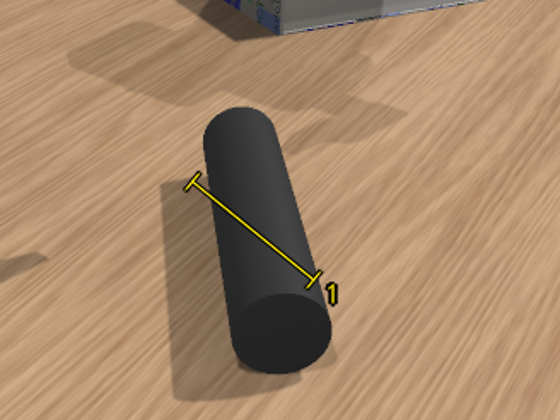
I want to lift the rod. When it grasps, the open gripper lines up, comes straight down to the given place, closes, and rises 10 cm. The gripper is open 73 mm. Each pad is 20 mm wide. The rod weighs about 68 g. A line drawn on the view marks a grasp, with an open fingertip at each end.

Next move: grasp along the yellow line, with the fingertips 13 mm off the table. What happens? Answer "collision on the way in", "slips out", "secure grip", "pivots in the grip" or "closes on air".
collision on the way in
